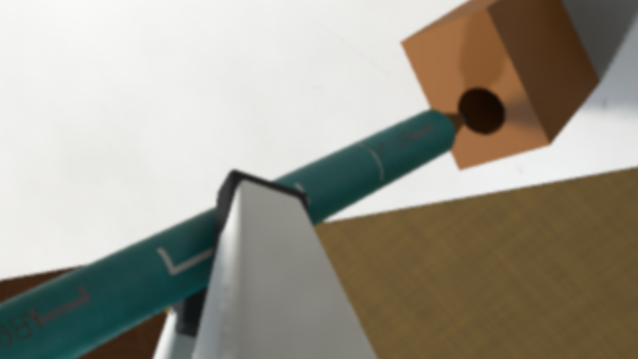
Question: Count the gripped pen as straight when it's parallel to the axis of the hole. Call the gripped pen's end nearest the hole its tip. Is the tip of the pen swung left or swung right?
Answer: It's swung right.
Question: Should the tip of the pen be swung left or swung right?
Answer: It should be swung left.
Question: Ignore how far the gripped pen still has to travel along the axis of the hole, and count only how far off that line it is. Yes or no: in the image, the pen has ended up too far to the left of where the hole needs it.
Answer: Yes
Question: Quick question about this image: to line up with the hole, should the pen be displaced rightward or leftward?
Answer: It should be displaced rightward.
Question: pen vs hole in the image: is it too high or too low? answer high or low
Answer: low
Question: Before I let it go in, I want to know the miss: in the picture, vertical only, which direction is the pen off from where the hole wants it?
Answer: Down
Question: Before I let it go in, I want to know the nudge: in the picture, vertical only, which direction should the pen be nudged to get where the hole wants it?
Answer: Up
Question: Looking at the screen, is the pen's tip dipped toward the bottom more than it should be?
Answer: Yes
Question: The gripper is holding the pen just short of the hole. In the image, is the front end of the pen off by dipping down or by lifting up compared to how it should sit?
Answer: down
